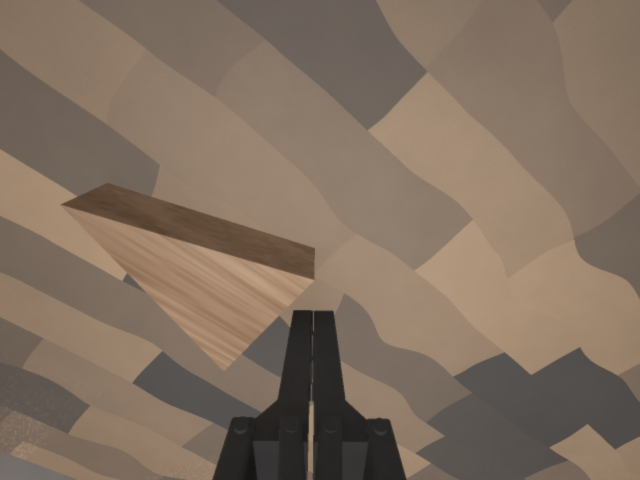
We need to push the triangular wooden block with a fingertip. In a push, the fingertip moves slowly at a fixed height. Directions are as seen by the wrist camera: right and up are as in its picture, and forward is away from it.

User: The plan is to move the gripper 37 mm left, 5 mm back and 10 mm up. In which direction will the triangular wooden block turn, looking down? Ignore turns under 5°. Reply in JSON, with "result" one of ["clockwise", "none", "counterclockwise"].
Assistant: {"result": "clockwise"}

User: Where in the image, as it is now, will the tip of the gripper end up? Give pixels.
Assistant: [233, 308]

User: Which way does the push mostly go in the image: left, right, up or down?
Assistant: left

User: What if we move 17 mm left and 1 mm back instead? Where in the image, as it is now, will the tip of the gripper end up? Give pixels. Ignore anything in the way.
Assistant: [277, 328]

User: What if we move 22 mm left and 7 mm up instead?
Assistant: [267, 313]

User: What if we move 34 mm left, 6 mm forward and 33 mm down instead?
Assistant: [246, 389]

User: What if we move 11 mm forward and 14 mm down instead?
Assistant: [313, 349]

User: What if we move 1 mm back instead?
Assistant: [313, 328]
